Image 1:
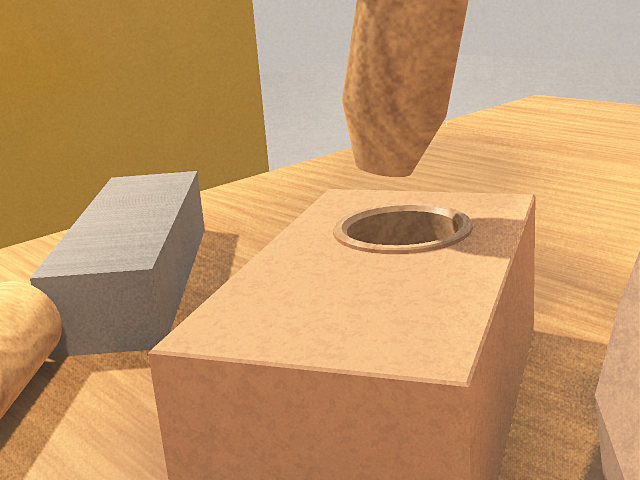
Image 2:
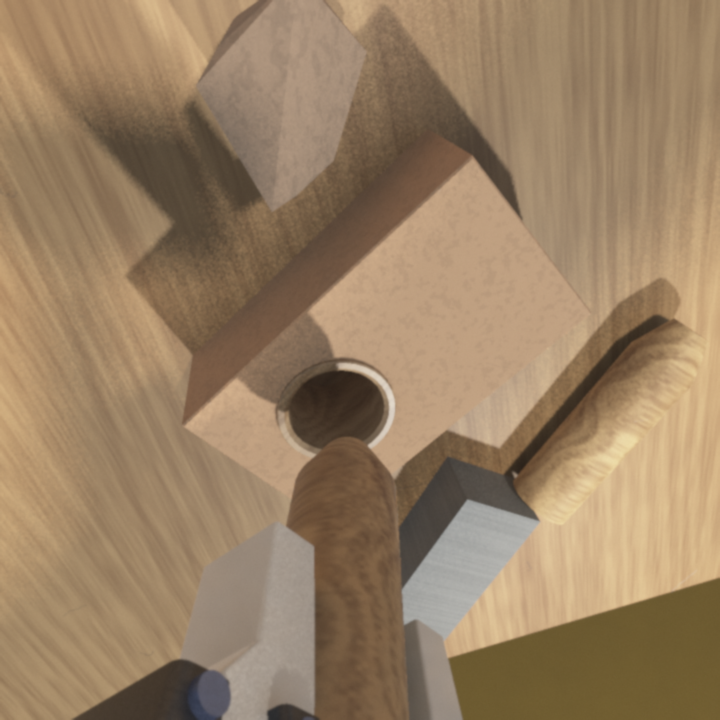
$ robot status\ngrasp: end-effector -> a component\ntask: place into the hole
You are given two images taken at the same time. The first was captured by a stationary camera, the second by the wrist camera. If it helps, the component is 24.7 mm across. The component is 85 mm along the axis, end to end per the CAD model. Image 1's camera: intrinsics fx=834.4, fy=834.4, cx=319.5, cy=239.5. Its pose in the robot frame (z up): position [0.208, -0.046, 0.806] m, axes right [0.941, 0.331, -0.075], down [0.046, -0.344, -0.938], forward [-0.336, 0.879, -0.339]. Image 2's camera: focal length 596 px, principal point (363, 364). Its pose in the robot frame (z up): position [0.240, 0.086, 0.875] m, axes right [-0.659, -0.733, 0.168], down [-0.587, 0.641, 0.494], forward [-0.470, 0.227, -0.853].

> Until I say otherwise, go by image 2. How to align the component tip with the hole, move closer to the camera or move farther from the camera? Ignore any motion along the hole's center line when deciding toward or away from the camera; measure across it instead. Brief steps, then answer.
Image 2: leading end at (347, 459), hole at (337, 414)
Image 1: leading end at (383, 168), hole at (402, 223)
Let g be the gap along the axis, d the offset away from image 2's camera, and s the offset to the right in image 2
s ≈ -0.1 mm
In image 2 it looks 12.1 mm out along the axis: 0.58 g + 0.82 d = 12.1
In image 1 it looks 13.4 mm out along the axis: 0.95 g + 0.24 d - 0.22 s = 13.4
Solving: g = 12.6 mm, d = 5.8 mm
So: Closer
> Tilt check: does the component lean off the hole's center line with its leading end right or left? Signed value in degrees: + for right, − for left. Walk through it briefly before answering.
Leading end at (347, 459)
50 mm back along its center line: (336, 608)
If it were straight, that would be at (385, 623)
The difference has a component of 43.9 px left
At about 5.32 px/mm, that's 43.9 / 5.32 = 8.3 mm
Its back end leans asin(8.3 / 50) = 10° that way, so its leading end points right
So: 10
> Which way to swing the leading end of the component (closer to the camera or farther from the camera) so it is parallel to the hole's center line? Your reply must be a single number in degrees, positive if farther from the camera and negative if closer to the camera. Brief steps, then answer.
Leading end at (347, 459)
50 mm back along its center line: (336, 608)
If it were straight, that would be at (385, 623)
The difference has a component of 22.4 px closer to the camera
At about 3.4 px/mm, that's 22.4 / 3.4 = 6.6 mm
Its back end leans asin(6.6 / 50) = 8° that way, so its leading end points farther from the camera
So: -8
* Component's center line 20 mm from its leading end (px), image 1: (397, 86)
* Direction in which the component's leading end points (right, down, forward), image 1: [-0.14, 0.93, 0.34]
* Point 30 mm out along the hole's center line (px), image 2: (354, 487)
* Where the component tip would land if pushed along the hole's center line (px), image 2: (341, 430)
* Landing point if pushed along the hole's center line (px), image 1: (386, 218)
